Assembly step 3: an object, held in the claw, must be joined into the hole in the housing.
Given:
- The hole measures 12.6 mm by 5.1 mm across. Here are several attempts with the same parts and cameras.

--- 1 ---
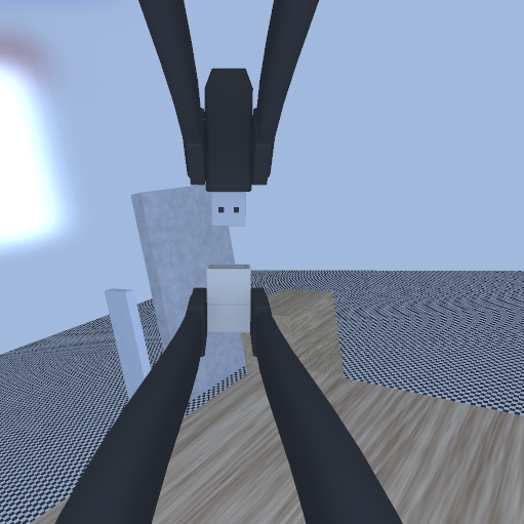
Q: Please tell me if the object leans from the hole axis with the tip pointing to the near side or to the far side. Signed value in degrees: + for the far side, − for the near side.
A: 0
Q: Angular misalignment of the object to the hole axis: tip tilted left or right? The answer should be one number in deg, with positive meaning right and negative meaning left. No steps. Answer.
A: 0
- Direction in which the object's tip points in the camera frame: [0.00, 0.98, 0.18]

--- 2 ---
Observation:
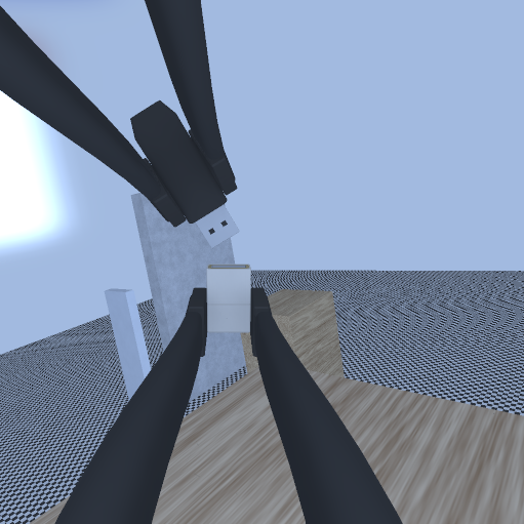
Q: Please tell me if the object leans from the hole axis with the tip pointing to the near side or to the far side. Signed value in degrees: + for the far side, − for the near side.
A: +10
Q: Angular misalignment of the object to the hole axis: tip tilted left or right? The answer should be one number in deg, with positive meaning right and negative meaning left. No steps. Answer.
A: +30
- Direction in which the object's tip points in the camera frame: [0.51, 0.81, 0.30]

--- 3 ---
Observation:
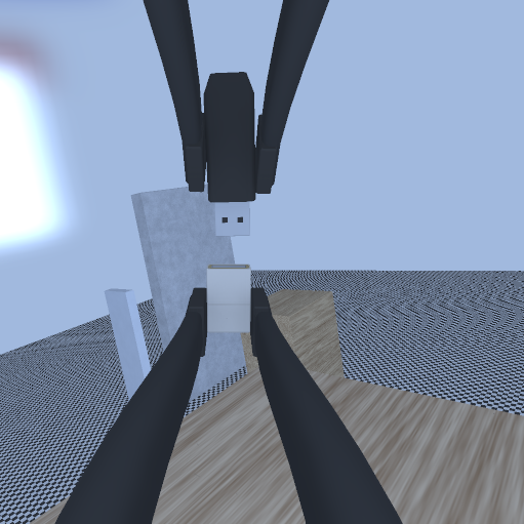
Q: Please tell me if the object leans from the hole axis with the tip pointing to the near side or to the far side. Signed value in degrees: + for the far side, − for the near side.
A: +5
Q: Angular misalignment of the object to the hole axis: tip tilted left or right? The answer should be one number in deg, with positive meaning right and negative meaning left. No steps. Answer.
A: +2
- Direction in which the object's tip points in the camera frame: [0.03, 0.96, 0.26]

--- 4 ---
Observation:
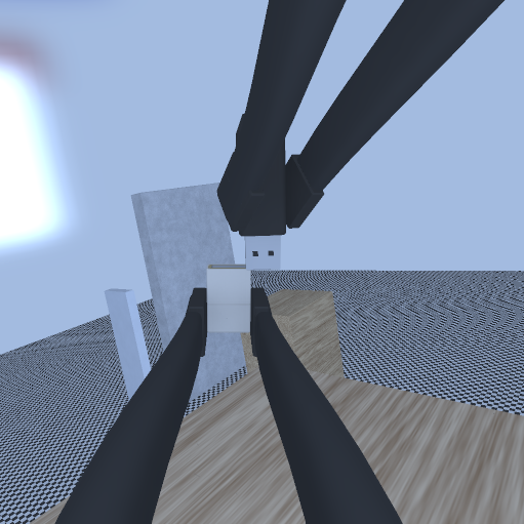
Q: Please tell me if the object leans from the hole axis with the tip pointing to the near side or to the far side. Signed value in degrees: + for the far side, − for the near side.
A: -1
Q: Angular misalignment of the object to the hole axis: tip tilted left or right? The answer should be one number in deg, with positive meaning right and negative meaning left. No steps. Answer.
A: +2
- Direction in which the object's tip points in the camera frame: [0.04, 0.99, 0.16]

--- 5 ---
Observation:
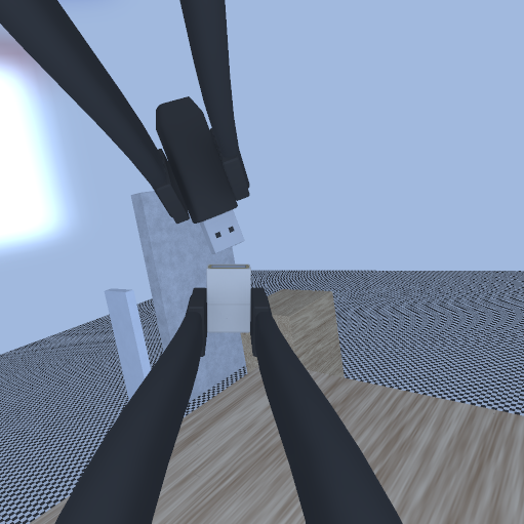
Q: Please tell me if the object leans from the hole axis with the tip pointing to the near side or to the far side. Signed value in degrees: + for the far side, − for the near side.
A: -1
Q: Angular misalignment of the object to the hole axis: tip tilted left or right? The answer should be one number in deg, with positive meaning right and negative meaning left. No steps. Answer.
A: +21
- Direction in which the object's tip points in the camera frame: [0.36, 0.92, 0.15]

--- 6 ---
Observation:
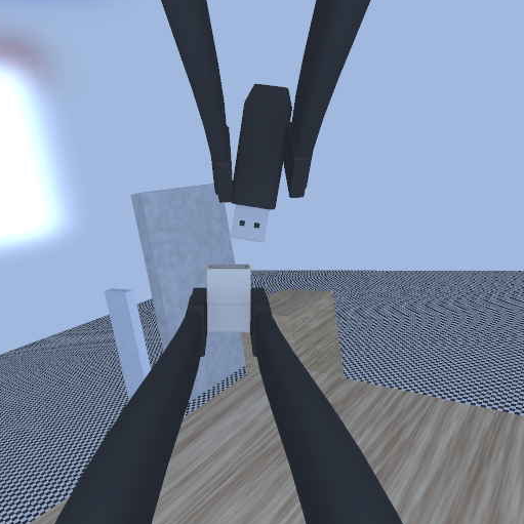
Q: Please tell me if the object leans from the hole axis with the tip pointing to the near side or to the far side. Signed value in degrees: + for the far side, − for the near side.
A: +1
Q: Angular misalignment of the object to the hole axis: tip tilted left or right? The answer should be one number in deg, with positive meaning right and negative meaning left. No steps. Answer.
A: -8
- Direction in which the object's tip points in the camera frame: [-0.14, 0.97, 0.20]

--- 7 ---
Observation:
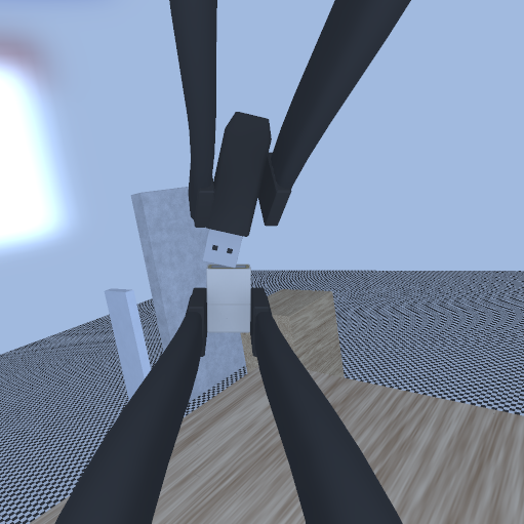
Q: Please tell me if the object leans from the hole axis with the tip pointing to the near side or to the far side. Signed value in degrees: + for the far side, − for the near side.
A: 0
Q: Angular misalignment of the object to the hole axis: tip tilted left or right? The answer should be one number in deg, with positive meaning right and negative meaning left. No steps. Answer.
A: -13
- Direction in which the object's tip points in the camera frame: [-0.22, 0.96, 0.17]

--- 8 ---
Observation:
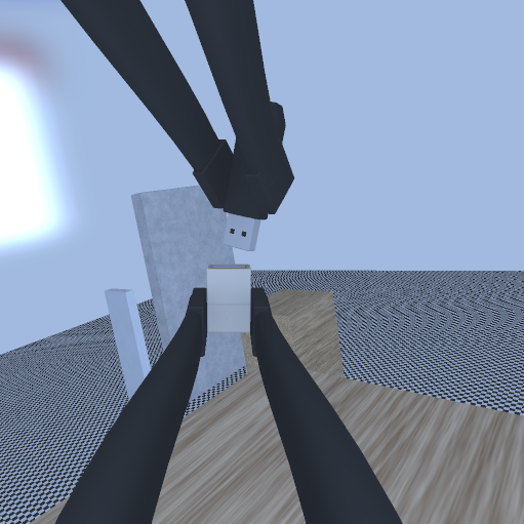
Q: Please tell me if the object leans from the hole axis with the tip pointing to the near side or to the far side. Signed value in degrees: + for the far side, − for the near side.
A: -1
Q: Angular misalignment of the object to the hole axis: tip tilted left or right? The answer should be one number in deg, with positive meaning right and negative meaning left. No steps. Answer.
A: -10
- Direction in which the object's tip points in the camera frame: [-0.18, 0.97, 0.16]
